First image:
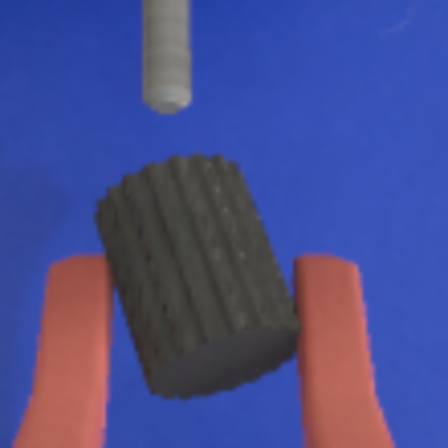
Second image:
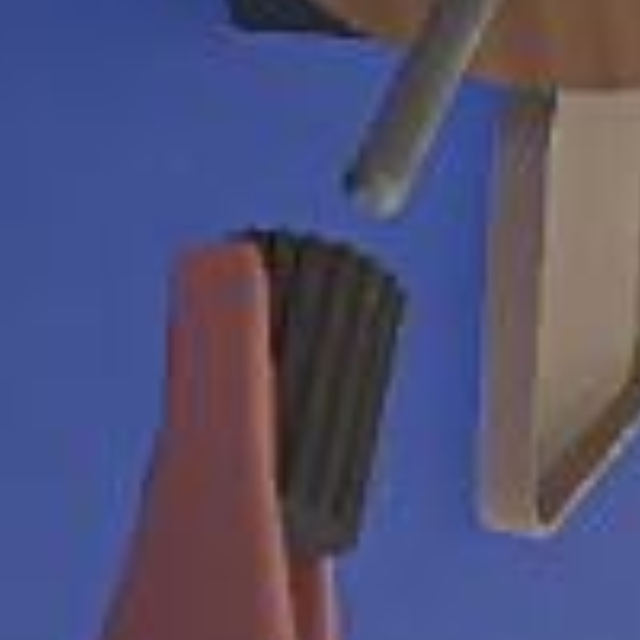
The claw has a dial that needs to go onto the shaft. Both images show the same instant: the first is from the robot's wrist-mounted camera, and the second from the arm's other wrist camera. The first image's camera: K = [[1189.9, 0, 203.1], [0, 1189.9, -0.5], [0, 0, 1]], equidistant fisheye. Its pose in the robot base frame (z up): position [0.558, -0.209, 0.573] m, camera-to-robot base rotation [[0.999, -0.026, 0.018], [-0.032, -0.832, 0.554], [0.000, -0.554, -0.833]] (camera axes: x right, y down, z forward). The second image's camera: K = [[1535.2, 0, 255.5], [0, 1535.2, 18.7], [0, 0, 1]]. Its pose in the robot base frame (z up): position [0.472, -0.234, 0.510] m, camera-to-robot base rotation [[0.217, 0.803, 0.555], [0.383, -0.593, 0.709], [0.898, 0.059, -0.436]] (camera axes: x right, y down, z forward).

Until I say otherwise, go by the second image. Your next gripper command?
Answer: Tilt the dial's rear end 12 degrees left and 12 degrees toward the camera, pivoting on its leading end. Shift the dial 2 mm right and 1 mm toward the camera. Then guide it straight on.
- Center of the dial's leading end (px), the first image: [168, 196]
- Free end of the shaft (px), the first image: [167, 108]
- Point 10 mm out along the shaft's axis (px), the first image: [169, 195]
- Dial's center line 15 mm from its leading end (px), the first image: [214, 325]
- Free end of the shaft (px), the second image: [367, 201]
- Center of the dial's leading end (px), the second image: [307, 279]
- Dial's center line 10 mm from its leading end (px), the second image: [278, 397]
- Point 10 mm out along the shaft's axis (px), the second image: [324, 288]
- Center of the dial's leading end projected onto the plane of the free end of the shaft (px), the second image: [347, 198]
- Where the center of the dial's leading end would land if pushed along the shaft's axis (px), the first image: [167, 115]
